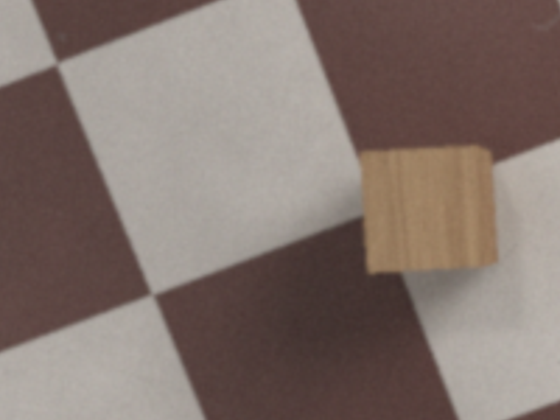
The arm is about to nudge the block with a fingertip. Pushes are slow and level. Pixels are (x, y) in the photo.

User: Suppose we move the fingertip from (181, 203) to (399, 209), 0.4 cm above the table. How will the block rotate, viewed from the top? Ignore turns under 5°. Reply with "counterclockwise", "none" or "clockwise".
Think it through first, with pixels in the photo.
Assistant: In the photo, it goes mostly right.
The center of mass is at (432, 210). Projected to the push's height, it's at (438, 210).
The push's line passes through the center of mass.
Pushing right, through the center of mass, slides it with almost no turn.
Answer: none
